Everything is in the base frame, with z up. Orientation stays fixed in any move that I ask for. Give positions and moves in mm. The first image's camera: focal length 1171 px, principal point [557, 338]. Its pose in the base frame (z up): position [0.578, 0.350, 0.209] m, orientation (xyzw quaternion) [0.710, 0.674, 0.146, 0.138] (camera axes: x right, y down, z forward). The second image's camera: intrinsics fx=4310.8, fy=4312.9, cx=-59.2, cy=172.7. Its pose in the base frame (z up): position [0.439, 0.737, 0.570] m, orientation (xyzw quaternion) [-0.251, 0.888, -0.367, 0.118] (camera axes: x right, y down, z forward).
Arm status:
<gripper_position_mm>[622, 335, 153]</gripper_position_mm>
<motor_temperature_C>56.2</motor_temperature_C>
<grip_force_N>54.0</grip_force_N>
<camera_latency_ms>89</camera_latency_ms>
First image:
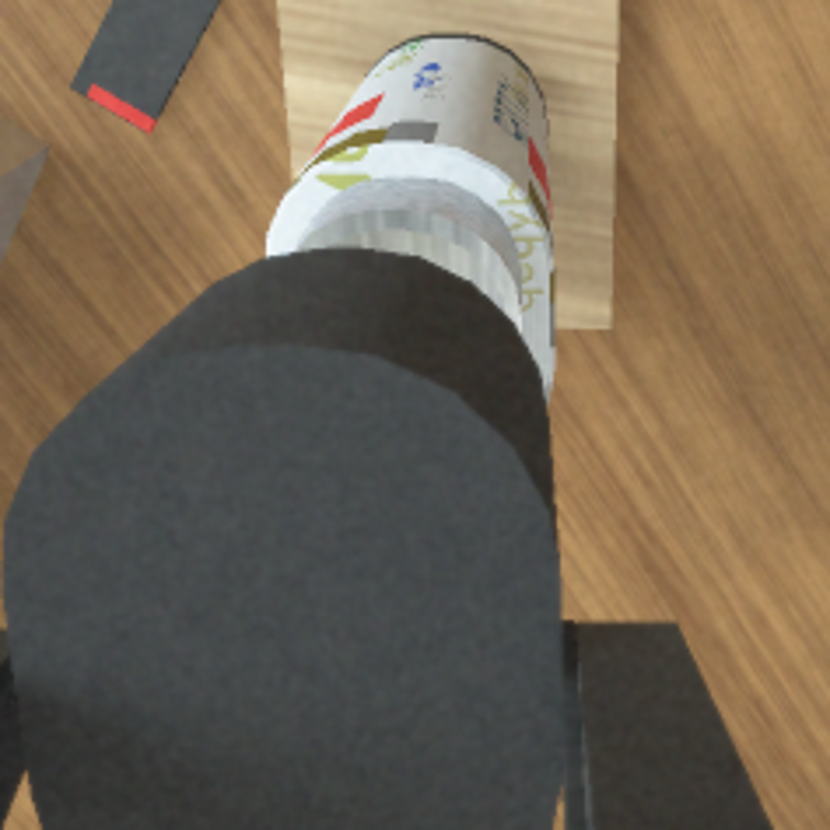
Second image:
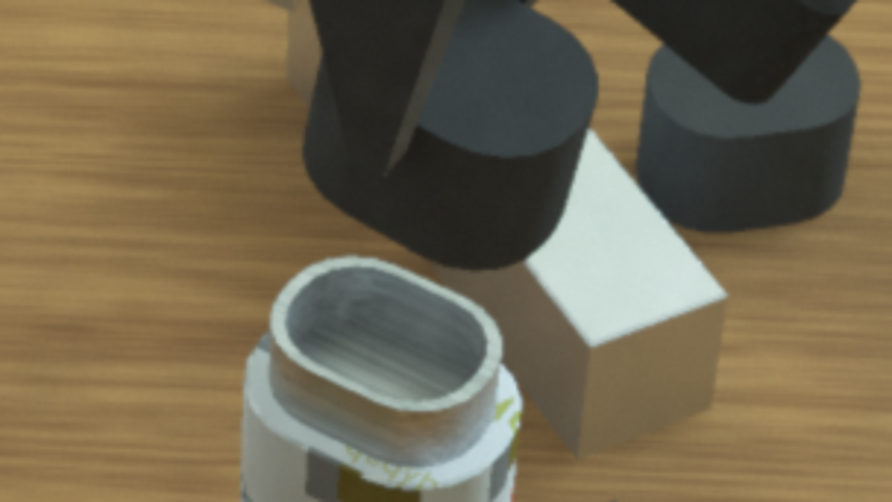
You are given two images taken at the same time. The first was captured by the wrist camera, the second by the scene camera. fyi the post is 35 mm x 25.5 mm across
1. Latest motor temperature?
56.2 C
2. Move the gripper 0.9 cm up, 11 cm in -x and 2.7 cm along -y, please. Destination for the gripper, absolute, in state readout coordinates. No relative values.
[512, 308, 162]
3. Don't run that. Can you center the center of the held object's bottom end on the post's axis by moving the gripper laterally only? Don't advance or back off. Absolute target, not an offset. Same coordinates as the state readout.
[628, 334, 153]
